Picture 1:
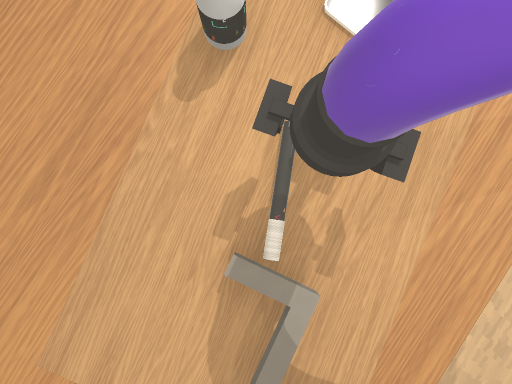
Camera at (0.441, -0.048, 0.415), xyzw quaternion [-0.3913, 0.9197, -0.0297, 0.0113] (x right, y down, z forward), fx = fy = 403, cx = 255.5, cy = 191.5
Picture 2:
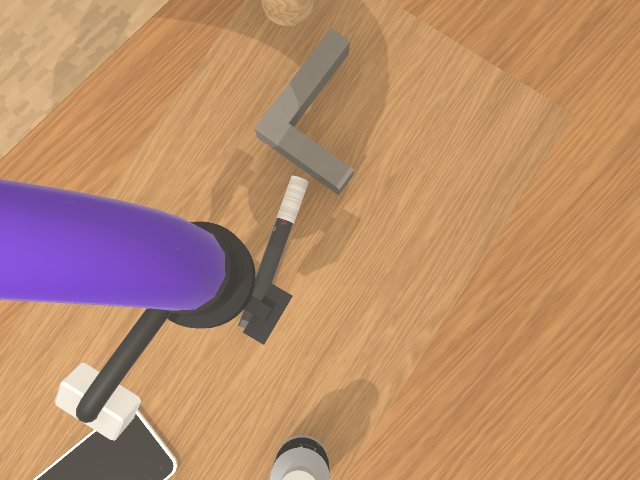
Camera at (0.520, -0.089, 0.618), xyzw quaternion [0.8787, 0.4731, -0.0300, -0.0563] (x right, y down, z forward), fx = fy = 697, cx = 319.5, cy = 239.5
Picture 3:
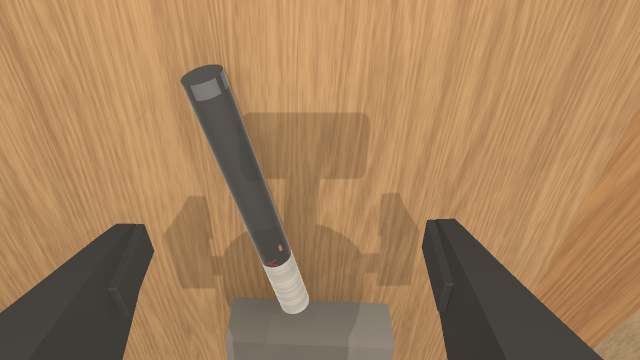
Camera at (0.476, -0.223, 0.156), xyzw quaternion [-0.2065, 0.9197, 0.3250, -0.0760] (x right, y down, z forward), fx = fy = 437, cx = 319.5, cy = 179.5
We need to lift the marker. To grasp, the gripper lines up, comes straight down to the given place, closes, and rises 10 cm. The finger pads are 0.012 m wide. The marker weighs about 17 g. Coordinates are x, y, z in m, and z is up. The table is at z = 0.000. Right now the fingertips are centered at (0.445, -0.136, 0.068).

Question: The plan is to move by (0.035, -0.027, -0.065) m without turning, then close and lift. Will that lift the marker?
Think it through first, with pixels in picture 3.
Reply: Open fingertips: (119, 21) and (347, 17)
Their height above the table: 0.003 m
Way in: clear.
Between the pads: nothing. They close 0.010 m to the side of it.
Answer: No

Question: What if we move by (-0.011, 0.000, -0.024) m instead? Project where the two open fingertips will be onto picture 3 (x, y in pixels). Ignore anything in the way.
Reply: (203, 194) and (437, 191)

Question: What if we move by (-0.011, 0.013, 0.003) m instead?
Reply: (174, 282) and (432, 278)
